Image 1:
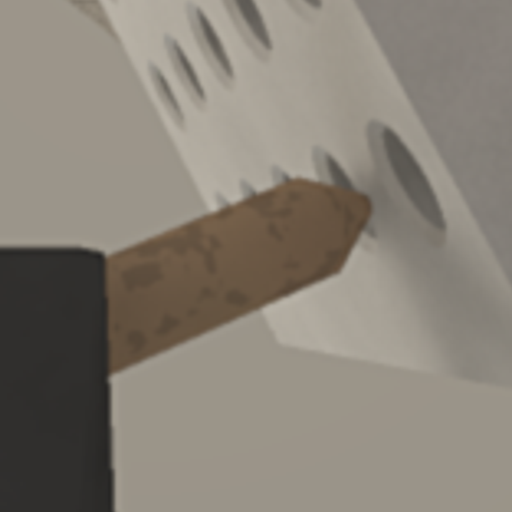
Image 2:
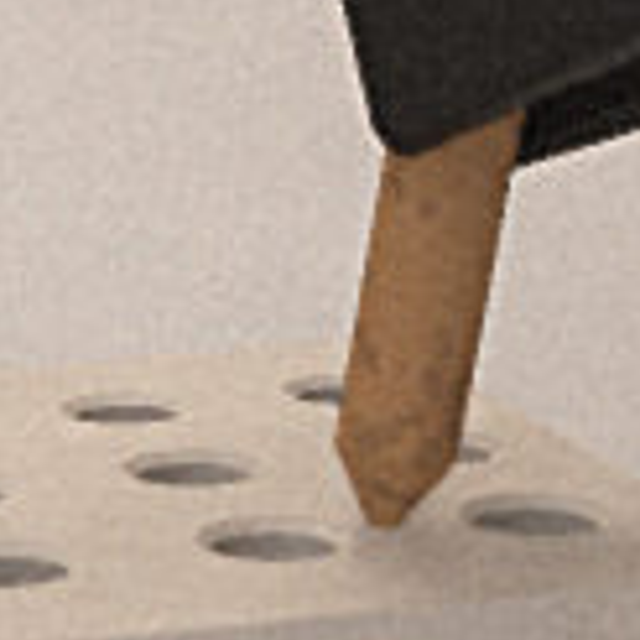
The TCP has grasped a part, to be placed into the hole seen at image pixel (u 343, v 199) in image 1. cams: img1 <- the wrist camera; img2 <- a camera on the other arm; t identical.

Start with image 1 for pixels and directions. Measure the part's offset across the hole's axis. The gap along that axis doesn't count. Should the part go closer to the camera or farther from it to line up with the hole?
Farther

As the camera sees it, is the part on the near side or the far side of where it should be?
the near side

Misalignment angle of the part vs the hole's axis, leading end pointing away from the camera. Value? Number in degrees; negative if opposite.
+11

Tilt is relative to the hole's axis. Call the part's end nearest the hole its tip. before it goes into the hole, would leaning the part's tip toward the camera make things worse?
no

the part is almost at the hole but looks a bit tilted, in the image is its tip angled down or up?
its tip is angled down.

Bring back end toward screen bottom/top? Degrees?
Toward screen bottom, 5°
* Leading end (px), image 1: x=366, y=203
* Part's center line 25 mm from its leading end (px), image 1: x=156, y=294
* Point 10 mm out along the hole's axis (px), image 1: x=266, y=241
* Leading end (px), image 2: x=381, y=526
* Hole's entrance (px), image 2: x=274, y=537
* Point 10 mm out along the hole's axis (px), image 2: x=277, y=423
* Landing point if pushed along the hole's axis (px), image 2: x=381, y=531
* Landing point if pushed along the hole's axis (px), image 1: x=369, y=202
